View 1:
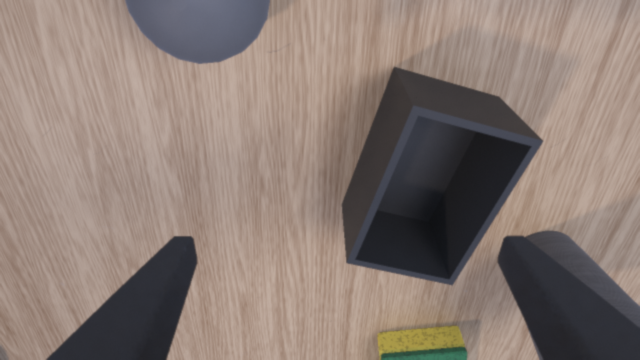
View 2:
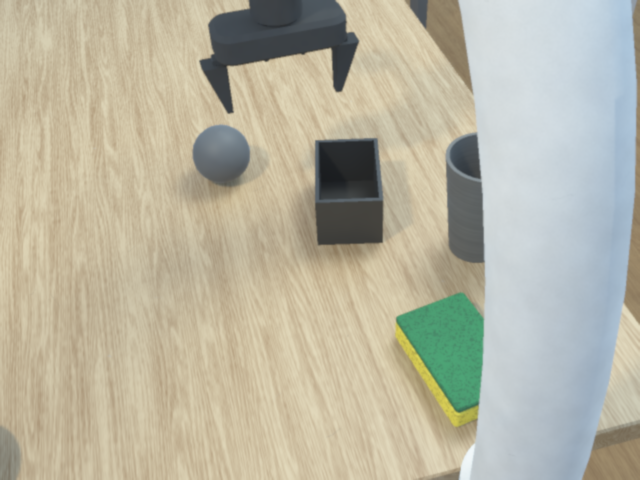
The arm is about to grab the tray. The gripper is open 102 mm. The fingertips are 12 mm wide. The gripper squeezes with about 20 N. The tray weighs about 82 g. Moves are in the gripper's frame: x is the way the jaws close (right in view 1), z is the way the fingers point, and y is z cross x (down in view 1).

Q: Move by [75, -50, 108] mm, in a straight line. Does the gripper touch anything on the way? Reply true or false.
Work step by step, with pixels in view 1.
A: Path of the gripper's tip: [348, 248] to [491, 22]
Height above the table: 130 mm to 22 mm
Nothing is in the way.
Answer: false
